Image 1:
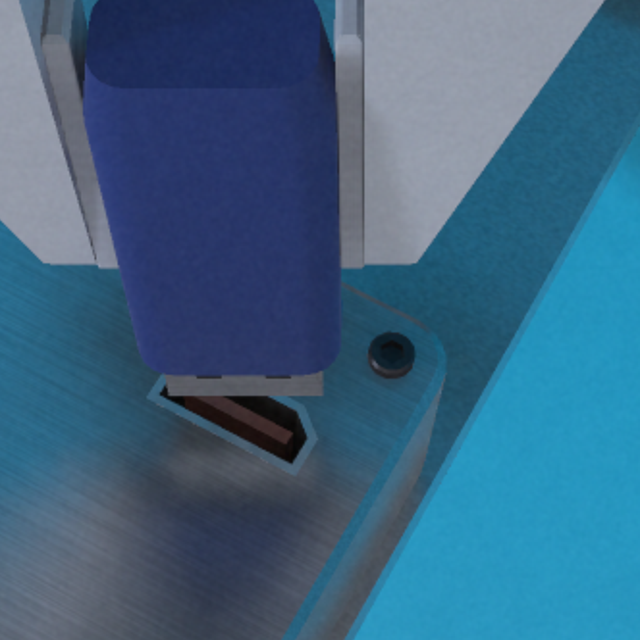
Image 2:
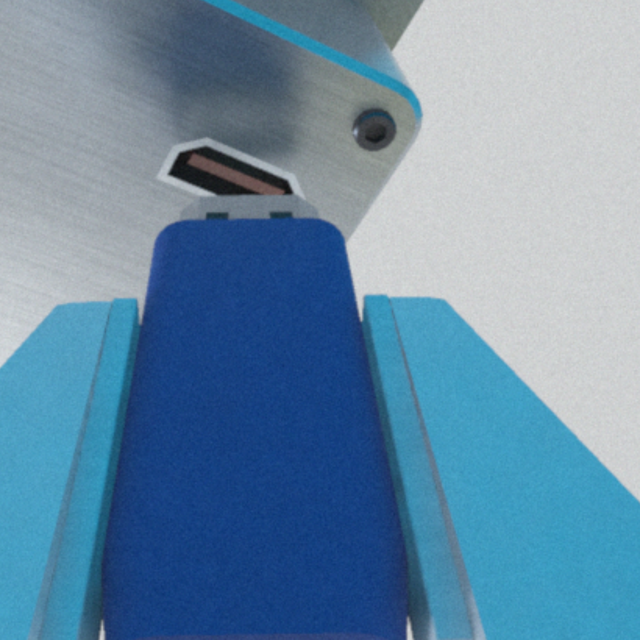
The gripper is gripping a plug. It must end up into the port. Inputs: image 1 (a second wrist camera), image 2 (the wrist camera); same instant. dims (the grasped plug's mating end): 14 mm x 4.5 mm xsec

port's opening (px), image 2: (237, 181)
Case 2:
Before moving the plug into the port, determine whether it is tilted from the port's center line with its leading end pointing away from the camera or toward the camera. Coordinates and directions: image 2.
away
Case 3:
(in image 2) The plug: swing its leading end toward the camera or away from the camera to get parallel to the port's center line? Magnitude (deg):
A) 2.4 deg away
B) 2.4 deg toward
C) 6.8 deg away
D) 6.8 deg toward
B
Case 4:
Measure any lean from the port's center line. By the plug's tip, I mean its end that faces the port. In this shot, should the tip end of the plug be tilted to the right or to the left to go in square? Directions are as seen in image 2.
It should be tilted to the left.
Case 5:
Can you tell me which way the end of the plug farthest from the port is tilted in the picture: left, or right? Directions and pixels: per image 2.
Left
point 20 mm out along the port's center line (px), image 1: (237, 312)
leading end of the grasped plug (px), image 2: (249, 213)
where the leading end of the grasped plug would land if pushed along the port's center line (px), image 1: (246, 406)
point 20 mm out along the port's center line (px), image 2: (250, 292)
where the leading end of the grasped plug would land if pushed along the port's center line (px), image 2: (244, 179)
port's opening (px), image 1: (238, 408)
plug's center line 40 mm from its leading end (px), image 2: (254, 536)
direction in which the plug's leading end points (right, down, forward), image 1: [0.00, 0.50, 0.87]
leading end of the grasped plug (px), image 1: (246, 374)
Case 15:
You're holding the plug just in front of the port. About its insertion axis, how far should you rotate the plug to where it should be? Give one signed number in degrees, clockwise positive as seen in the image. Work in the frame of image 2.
+28.1°
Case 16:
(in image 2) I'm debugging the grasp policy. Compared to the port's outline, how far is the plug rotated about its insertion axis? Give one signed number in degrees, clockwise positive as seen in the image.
-28.1°
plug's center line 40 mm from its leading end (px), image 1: (214, 119)
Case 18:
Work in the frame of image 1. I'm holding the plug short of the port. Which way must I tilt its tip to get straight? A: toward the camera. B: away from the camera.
B
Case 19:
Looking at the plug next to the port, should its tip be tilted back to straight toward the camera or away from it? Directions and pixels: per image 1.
Its tip should be tilted back away from the camera.
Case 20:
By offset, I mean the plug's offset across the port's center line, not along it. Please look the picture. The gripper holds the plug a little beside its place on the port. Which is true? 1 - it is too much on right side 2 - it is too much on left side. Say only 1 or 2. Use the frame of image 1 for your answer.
1
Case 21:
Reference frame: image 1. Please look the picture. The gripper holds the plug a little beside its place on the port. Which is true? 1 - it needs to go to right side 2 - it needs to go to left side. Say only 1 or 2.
2
